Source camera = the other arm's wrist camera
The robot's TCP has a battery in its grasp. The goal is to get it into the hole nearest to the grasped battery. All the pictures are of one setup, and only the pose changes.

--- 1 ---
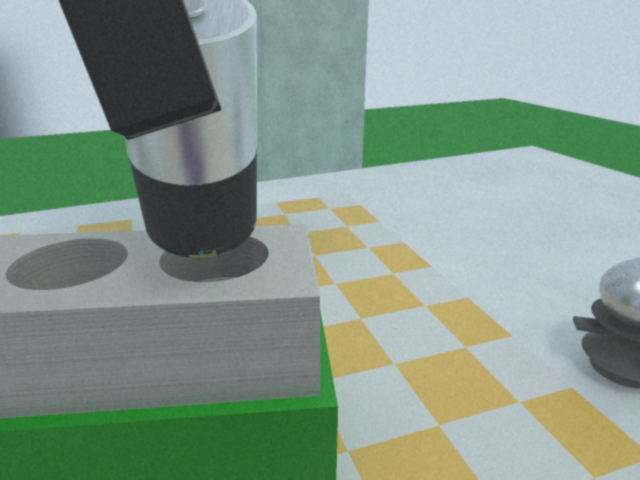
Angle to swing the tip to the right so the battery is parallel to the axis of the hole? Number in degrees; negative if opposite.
0.0
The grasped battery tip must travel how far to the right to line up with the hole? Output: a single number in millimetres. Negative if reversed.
2.7
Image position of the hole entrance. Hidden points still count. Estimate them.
(215, 255)
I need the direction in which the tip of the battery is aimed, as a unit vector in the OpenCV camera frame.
[-0.09, 0.70, 0.71]
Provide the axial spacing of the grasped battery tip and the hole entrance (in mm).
12.6

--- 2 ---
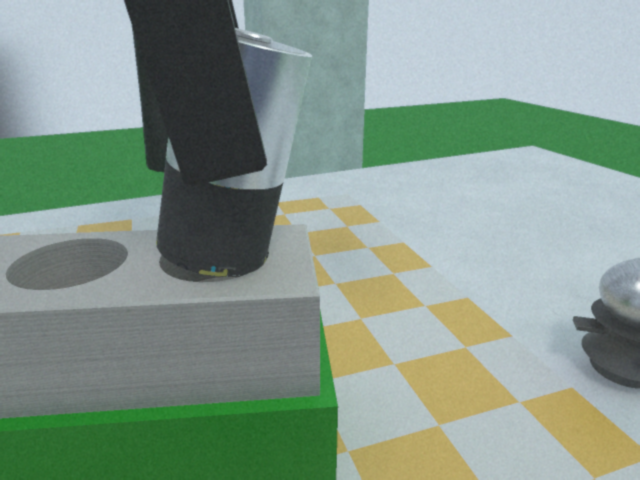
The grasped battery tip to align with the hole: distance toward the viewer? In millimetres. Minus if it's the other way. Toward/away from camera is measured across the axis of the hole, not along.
-3.3
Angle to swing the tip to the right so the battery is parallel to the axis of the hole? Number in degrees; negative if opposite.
13.6
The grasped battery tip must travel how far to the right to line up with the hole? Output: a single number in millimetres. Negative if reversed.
0.5
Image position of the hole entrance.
(215, 255)
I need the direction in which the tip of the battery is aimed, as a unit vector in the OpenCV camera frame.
[-0.24, 0.89, 0.40]
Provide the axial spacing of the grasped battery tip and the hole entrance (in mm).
3.8

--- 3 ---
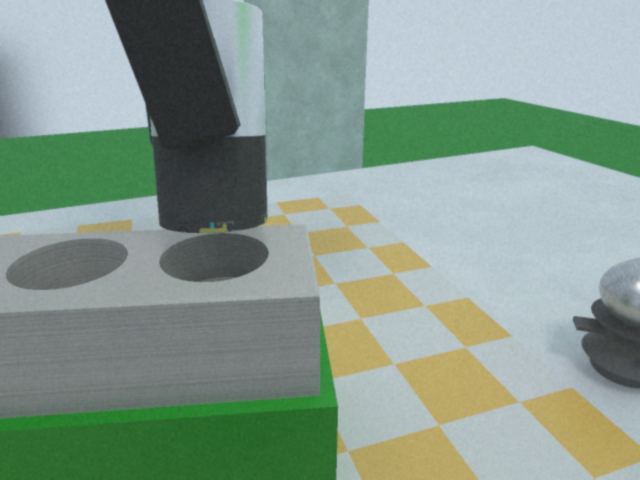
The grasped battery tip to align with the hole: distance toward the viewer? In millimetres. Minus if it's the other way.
3.5
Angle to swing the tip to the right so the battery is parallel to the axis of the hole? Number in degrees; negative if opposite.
2.4
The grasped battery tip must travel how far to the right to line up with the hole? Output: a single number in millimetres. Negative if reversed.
-0.9
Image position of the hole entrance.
(215, 255)
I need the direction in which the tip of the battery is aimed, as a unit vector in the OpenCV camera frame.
[0.00, 0.97, 0.24]
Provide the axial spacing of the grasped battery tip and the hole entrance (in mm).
9.8

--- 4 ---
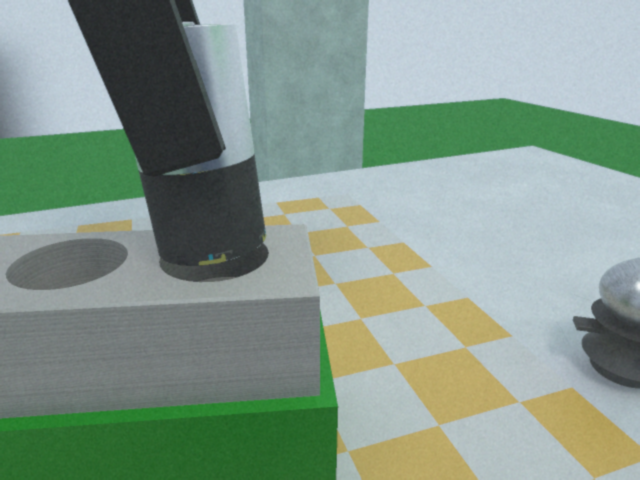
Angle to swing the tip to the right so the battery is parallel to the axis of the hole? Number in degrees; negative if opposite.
-4.6
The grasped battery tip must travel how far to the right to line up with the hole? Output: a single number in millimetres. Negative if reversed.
0.1
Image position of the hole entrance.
(215, 255)
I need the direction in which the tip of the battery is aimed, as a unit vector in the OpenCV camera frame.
[0.09, 0.92, 0.38]
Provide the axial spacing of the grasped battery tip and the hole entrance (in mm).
4.2

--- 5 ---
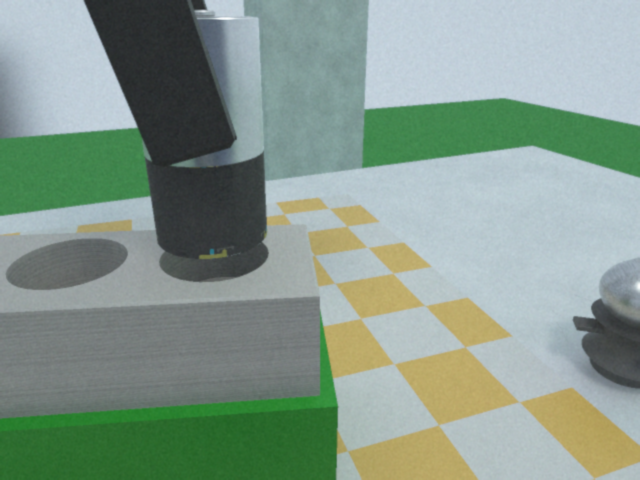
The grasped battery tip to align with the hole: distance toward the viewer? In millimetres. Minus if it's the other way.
-0.3
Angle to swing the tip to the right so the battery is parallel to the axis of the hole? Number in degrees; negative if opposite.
0.3
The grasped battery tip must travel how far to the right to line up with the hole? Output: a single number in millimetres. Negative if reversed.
-0.1
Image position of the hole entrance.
(215, 255)
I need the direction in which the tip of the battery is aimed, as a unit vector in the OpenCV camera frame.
[-0.01, 0.90, 0.43]
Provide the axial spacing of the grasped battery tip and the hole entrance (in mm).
7.1

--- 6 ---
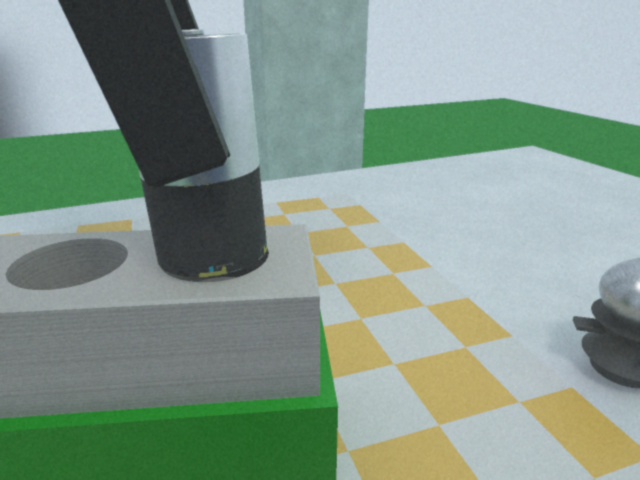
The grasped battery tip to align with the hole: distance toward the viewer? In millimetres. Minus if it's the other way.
-3.0
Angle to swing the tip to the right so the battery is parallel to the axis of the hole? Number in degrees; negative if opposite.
-2.3
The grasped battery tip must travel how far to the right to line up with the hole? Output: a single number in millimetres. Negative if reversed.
0.4
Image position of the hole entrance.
(215, 255)
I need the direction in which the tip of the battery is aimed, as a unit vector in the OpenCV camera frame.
[0.04, 0.91, 0.41]
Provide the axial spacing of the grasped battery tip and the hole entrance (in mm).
2.6

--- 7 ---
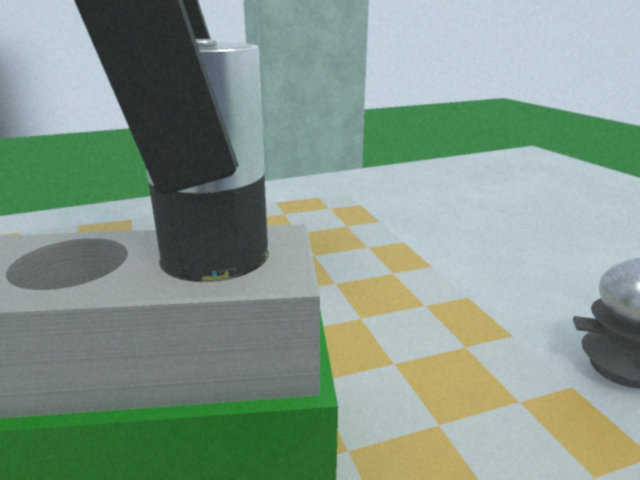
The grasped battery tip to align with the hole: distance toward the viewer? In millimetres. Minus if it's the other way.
-0.1
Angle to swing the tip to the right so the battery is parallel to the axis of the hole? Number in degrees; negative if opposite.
0.0
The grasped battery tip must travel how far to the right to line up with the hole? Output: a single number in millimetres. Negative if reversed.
-0.2
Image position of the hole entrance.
(215, 255)
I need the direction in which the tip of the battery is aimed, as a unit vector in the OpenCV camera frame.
[0.00, 0.90, 0.43]
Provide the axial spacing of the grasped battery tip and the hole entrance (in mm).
0.2
